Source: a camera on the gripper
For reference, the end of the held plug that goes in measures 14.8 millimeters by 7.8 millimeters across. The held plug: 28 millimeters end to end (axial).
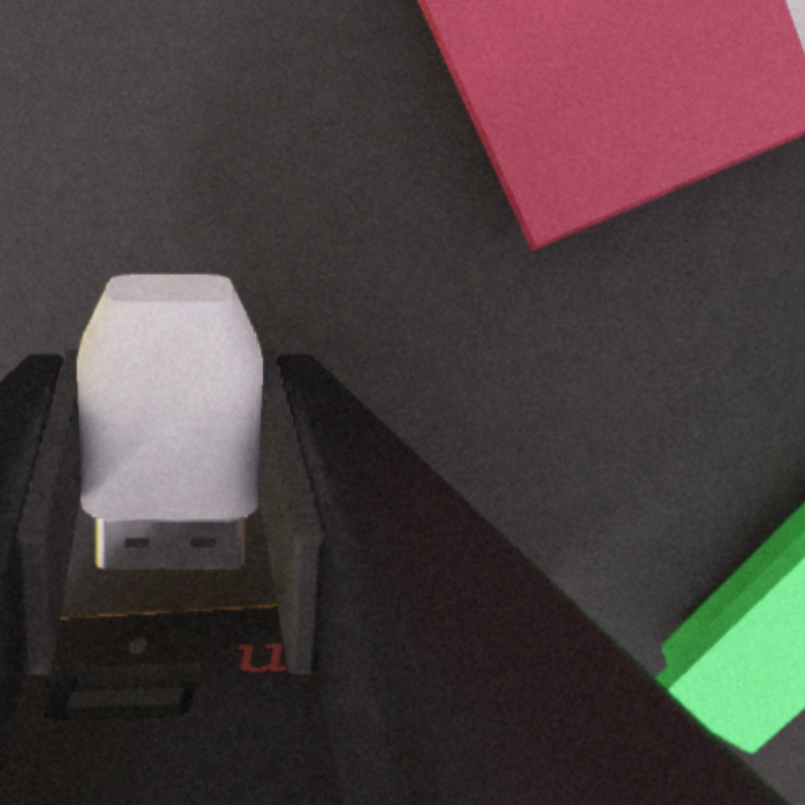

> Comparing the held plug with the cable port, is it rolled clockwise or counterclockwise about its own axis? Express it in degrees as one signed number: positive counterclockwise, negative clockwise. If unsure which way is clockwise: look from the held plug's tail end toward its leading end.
13
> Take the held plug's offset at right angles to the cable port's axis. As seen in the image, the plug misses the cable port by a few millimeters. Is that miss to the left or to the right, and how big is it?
To the right, 8.3 mm
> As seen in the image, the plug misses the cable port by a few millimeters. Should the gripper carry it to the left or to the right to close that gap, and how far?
To the left, 8.3 mm
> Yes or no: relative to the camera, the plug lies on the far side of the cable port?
Yes
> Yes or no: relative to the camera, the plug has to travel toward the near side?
Yes
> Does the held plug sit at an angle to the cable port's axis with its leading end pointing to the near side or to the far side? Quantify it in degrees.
3° to the far side
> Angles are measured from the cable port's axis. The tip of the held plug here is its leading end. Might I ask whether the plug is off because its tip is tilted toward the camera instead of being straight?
No
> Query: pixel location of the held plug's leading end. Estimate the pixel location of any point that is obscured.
(169, 549)
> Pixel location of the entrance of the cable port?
(122, 691)
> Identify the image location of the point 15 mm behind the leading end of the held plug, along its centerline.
(169, 415)
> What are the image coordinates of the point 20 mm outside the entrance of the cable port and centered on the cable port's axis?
(72, 517)
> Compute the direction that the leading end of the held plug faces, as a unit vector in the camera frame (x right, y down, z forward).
[0.00, 0.93, 0.36]
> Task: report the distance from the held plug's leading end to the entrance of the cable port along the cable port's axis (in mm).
10.3
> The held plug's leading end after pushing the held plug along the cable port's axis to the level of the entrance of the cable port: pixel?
(191, 633)
